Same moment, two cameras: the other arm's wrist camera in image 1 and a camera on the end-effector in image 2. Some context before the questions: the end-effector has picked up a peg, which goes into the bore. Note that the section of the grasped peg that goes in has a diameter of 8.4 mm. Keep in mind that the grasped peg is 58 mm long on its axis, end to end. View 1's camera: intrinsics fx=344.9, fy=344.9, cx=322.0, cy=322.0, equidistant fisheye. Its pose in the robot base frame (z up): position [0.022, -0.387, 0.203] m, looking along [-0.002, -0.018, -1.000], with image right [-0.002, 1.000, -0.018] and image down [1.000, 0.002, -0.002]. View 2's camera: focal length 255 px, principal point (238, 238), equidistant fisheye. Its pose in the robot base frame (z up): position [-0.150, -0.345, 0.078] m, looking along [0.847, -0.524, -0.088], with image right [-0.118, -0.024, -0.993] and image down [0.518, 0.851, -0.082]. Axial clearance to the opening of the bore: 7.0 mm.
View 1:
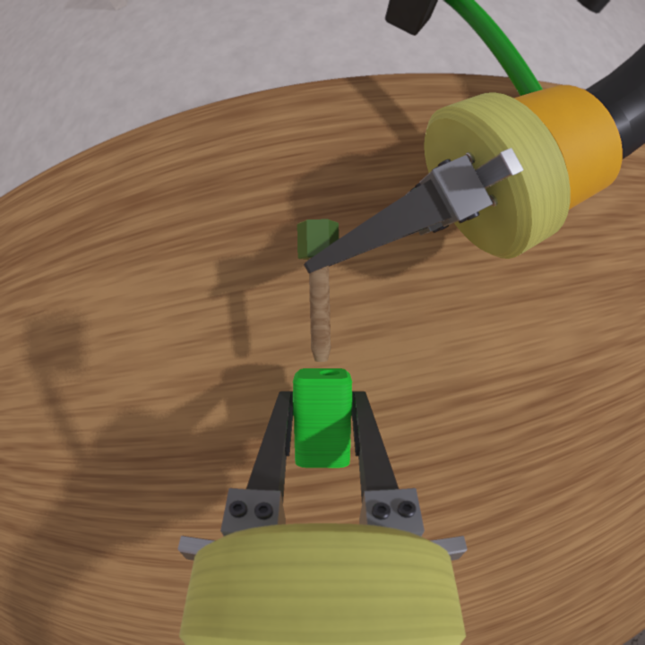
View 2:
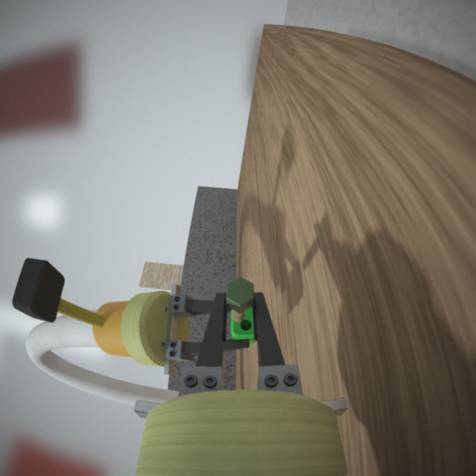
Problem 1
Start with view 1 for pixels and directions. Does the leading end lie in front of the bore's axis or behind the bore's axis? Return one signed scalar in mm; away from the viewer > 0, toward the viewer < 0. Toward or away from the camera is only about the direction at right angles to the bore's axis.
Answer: -5.9
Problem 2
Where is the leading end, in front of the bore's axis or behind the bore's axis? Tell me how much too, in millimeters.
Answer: 5.9 mm in front
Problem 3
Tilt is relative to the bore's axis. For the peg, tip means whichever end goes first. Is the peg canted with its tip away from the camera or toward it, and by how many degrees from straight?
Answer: Tip toward the camera, 2°
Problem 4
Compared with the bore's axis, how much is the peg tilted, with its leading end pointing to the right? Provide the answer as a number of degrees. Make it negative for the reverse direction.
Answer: 1
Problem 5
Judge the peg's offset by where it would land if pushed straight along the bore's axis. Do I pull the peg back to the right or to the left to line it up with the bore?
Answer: right
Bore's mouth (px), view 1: (329, 372)
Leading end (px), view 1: (321, 360)
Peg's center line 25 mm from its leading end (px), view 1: (319, 301)
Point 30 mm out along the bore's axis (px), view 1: (329, 305)
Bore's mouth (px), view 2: (245, 324)
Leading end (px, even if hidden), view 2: (238, 318)
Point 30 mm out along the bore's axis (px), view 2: (246, 315)
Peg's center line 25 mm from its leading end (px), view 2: (239, 308)
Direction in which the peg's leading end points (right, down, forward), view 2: [-0.02, 0.55, 0.84]
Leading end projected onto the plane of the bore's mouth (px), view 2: (238, 320)
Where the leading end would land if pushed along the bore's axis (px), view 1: (321, 376)
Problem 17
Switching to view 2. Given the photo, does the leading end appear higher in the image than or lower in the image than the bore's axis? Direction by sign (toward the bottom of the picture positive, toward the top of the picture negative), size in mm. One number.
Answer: -3.7
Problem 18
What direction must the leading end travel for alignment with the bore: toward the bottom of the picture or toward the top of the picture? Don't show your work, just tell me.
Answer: Down
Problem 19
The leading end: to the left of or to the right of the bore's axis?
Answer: Left
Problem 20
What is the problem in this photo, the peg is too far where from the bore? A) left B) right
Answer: A
